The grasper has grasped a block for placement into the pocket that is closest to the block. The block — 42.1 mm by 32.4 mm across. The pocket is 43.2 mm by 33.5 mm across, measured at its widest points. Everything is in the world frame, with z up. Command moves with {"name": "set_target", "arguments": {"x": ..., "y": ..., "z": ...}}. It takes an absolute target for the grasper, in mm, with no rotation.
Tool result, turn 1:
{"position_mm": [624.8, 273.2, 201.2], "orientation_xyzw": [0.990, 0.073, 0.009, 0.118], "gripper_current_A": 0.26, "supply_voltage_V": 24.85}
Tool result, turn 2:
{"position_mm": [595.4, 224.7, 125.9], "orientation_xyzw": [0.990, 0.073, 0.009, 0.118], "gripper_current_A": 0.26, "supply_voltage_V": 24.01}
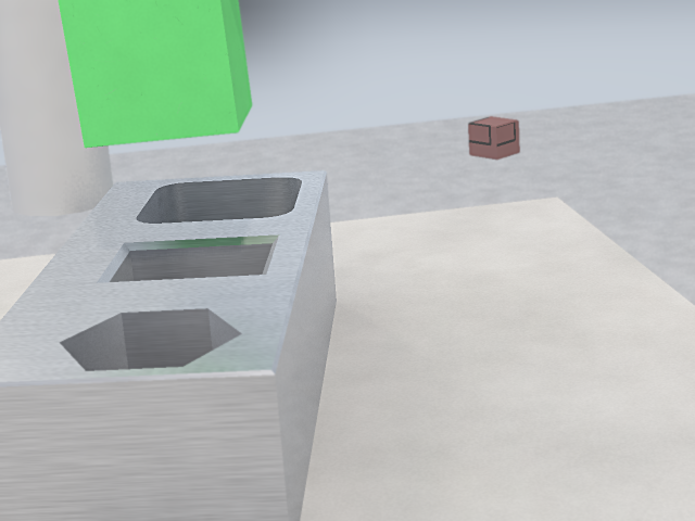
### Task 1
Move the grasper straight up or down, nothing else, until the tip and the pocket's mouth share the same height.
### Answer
{"name": "set_target", "arguments": {"x": 595.4, "y": 224.7, "z": 87.3}}
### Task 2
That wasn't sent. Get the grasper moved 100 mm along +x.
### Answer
{"name": "set_target", "arguments": {"x": 695.4, "y": 224.7, "z": 125.9}}
